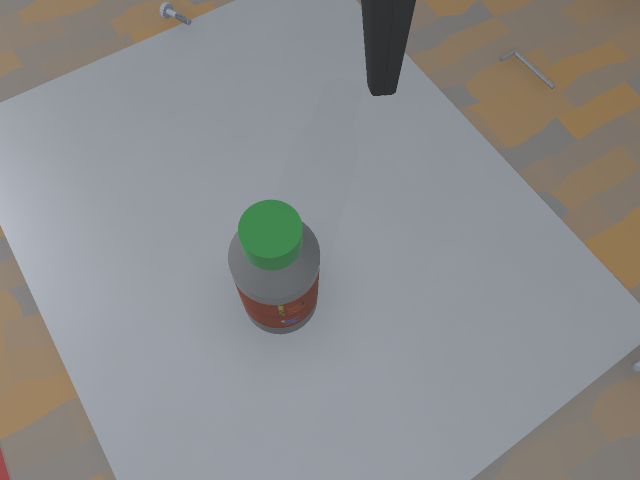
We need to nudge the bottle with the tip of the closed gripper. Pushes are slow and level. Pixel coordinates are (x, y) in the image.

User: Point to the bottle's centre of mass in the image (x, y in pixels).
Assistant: [277, 273]
